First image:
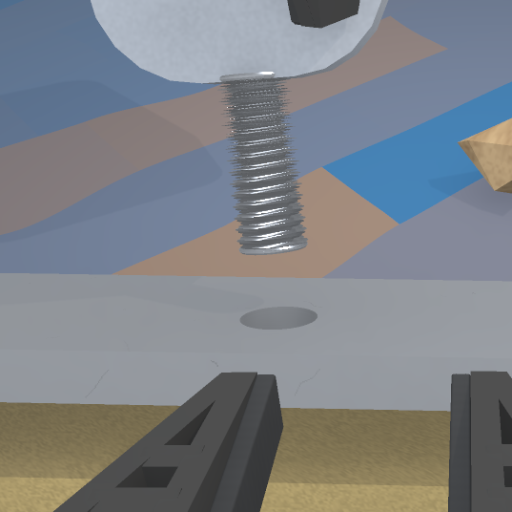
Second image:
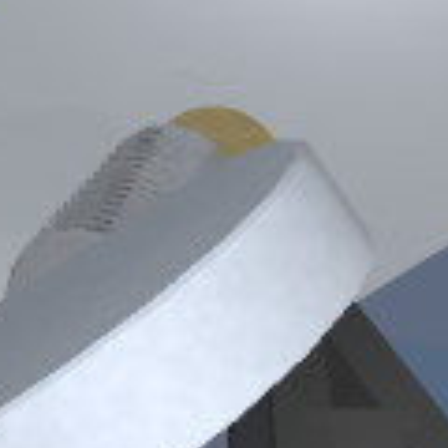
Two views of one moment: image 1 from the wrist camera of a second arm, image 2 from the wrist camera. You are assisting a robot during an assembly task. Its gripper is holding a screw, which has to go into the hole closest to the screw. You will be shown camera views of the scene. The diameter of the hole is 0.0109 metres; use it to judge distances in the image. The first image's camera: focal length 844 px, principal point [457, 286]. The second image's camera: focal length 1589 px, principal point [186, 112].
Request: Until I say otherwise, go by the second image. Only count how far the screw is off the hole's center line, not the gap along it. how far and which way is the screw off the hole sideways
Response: 2.7 mm left
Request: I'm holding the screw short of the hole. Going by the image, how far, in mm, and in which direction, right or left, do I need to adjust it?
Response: 2.7 mm, right
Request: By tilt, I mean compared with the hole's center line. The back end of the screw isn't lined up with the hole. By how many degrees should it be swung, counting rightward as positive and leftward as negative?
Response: +5.5°
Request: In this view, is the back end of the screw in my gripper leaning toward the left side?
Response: Yes
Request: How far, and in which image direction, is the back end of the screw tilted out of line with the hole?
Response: 5.5° to the left
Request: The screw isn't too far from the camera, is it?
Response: No, it isn't.
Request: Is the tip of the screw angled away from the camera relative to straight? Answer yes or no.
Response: no
